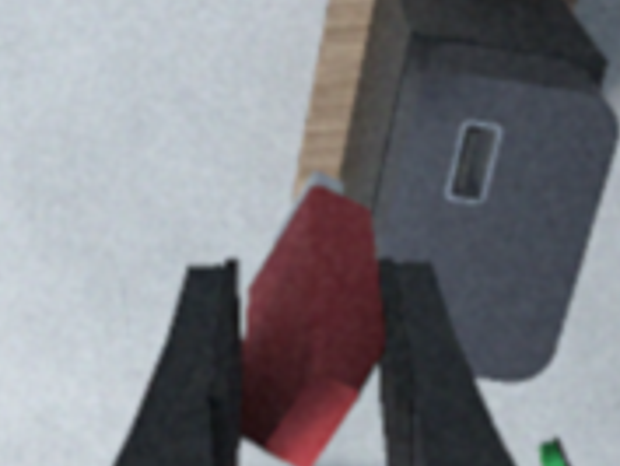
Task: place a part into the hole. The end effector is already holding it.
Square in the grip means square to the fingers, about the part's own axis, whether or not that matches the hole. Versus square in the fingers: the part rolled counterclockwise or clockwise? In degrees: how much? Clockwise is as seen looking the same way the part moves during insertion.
30° clockwise
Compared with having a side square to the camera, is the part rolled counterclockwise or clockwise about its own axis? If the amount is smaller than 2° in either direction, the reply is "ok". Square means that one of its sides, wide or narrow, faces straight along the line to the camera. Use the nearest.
clockwise
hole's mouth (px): [473, 162]
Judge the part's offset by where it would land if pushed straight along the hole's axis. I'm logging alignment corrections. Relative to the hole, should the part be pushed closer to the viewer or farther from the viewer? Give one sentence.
It should be pushed farther from the viewer.
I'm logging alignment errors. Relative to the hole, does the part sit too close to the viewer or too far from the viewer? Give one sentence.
It sits too close to the viewer.
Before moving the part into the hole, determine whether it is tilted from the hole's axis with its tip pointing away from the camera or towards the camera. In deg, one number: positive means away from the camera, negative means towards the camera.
0
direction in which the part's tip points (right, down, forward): [0.05, -0.37, 0.93]
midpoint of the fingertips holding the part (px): [309, 325]
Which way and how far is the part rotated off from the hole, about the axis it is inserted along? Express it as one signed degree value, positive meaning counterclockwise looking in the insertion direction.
-19°
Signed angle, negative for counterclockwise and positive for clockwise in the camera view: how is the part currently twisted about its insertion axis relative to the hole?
19°
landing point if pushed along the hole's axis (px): [304, 143]
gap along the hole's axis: 22.8 mm
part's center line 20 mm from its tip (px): [309, 282]
